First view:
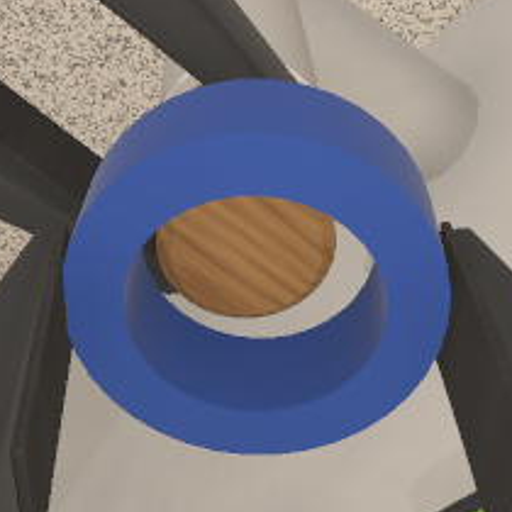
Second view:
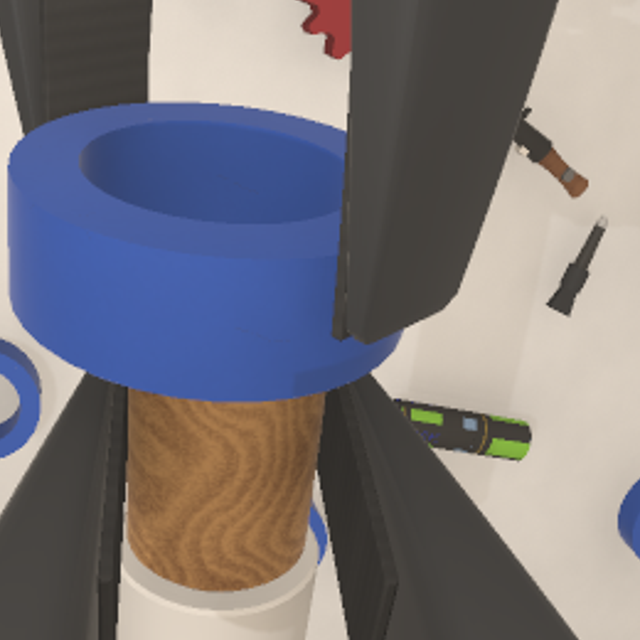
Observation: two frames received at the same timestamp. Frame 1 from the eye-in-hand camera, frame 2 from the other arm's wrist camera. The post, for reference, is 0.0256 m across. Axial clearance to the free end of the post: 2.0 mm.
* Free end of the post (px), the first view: (246, 252)
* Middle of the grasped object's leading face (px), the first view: (258, 242)
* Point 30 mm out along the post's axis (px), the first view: (251, 390)
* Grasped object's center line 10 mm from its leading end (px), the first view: (256, 283)
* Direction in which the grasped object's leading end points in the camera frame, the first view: [0.12, -0.51, 0.85]
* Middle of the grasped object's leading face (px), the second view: (207, 291)
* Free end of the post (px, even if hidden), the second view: (232, 303)
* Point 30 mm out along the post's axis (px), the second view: (244, 65)
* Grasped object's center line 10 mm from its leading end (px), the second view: (215, 216)
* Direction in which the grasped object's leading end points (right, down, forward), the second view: [-0.05, 0.85, 0.53]
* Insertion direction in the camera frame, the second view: [-0.01, 0.87, 0.49]
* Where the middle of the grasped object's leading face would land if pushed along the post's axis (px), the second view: (207, 305)
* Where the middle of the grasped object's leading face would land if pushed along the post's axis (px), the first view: (258, 235)
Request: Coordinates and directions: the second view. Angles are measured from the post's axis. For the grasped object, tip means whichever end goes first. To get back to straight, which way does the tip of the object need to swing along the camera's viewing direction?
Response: Toward the camera
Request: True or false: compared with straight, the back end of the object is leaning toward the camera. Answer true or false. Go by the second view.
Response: true
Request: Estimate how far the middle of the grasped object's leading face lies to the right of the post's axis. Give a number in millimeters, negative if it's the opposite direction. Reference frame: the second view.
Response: -3.1
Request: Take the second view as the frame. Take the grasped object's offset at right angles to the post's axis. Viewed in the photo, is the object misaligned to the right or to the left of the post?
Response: Left
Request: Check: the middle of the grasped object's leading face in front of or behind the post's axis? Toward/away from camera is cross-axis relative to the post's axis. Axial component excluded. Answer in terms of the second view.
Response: In front
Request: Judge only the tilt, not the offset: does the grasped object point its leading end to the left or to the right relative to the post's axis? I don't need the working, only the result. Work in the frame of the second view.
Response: Left
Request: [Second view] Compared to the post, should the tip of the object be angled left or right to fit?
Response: Right.
